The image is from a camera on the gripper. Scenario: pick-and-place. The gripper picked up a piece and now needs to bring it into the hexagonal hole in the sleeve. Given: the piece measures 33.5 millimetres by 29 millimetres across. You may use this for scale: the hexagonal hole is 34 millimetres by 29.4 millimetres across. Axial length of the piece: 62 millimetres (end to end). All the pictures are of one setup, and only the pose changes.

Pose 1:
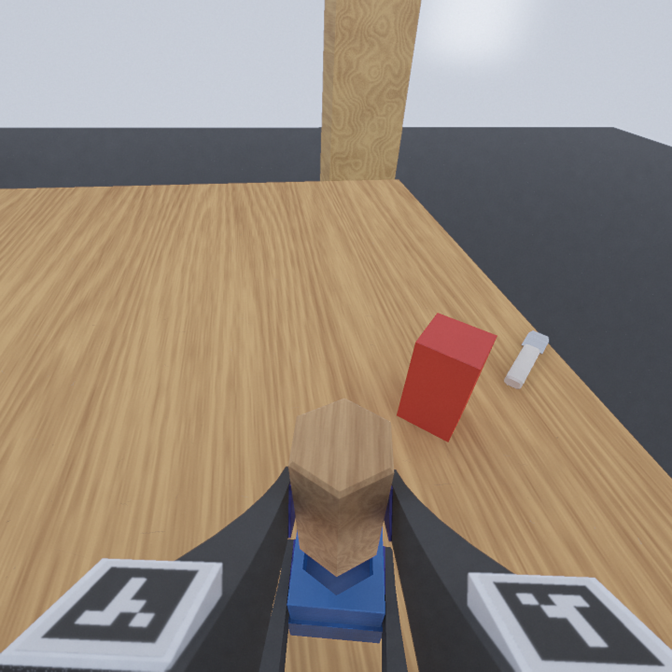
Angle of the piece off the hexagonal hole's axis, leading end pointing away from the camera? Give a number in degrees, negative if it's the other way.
0
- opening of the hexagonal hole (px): (338, 549)
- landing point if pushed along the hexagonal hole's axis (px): (338, 549)
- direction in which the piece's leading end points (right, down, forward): [0.00, 0.75, 0.66]

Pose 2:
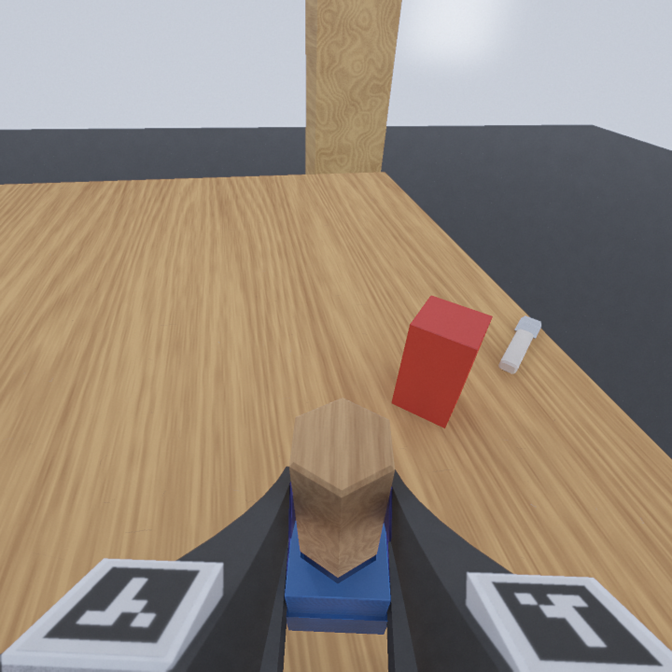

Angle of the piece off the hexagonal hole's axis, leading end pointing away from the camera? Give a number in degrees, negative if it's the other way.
0
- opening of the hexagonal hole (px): (338, 535)
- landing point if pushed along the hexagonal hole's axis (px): (338, 535)
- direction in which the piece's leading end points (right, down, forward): [0.00, 0.76, 0.65]

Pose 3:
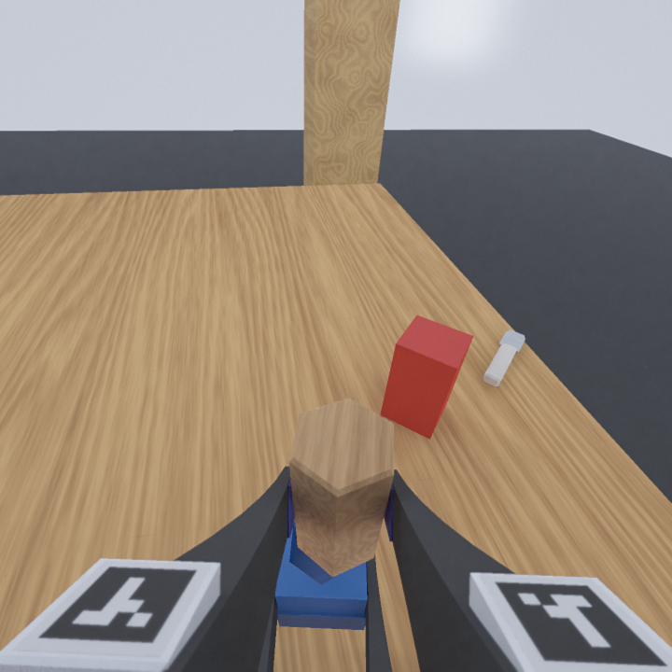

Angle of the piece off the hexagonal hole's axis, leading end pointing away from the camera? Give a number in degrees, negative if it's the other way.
0
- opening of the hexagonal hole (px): (323, 542)
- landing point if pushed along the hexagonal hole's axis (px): (336, 557)
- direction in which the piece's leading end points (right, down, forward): [-0.01, 0.76, 0.65]

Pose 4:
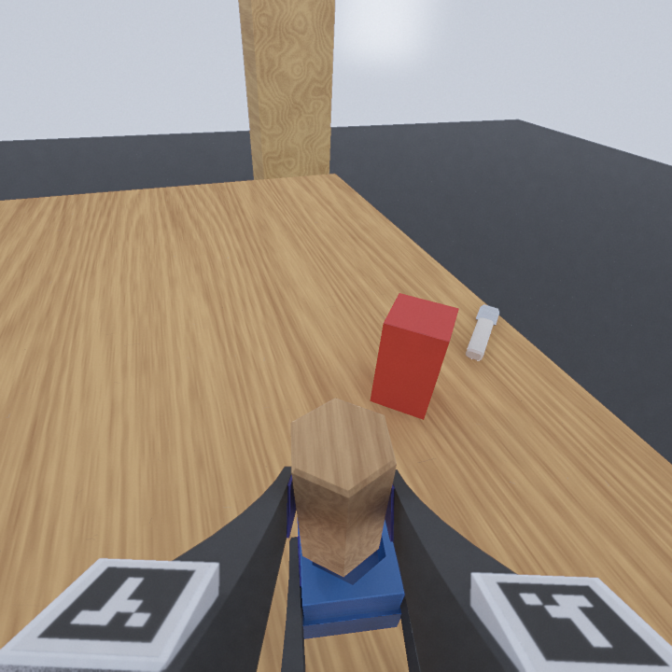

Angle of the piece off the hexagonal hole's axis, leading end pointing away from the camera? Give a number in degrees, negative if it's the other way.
0
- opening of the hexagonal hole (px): (346, 538)
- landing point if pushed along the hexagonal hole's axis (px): (338, 538)
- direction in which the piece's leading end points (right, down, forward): [0.00, 0.75, 0.66]

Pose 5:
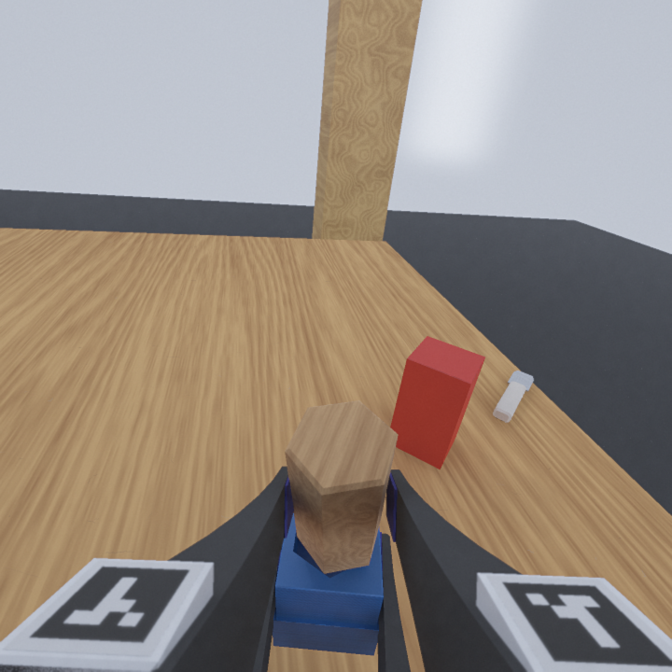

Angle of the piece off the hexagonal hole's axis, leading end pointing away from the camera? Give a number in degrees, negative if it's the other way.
+11
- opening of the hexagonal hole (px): (332, 533)
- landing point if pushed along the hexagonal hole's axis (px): (338, 534)
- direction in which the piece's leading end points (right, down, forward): [0.00, 0.75, 0.66]

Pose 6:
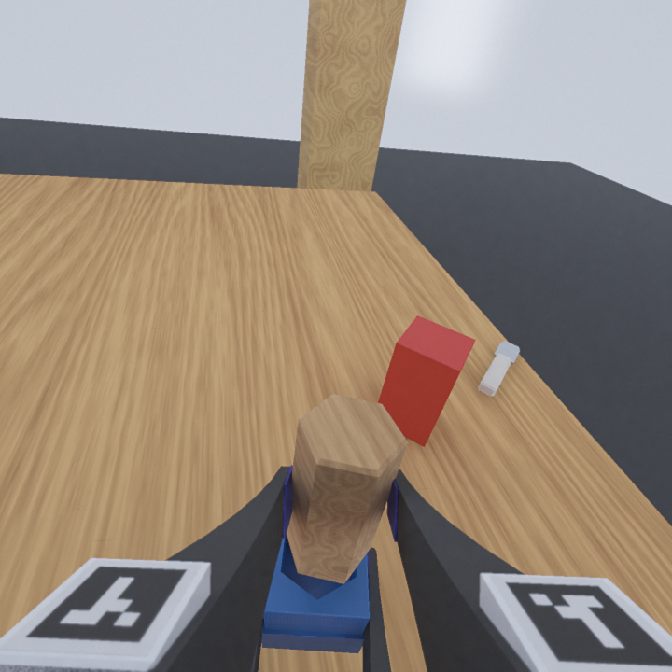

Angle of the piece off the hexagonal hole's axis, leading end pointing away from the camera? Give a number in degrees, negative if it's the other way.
-6
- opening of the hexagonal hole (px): (319, 550)
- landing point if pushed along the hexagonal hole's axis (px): (325, 550)
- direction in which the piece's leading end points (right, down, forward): [-0.13, 0.83, 0.55]

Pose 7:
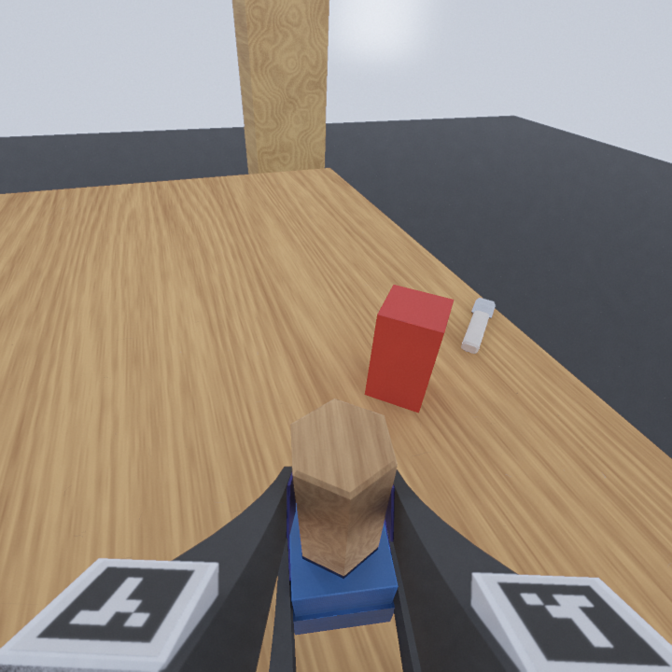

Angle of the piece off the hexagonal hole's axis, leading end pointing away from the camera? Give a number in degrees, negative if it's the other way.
0
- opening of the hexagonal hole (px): (337, 530)
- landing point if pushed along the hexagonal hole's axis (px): (337, 530)
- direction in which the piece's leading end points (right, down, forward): [0.00, 0.75, 0.67]

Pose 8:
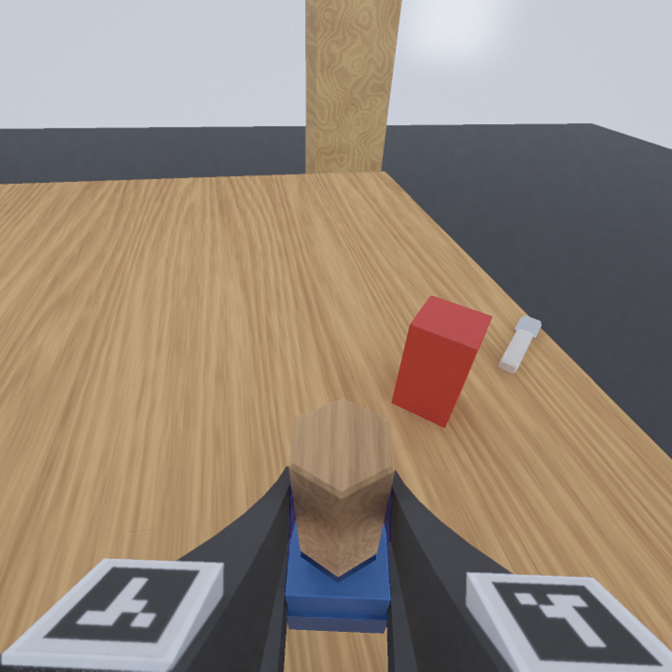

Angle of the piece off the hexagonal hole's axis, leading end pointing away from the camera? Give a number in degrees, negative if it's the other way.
0
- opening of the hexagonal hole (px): (338, 535)
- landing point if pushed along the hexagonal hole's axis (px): (338, 535)
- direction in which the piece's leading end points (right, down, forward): [0.00, 0.75, 0.66]
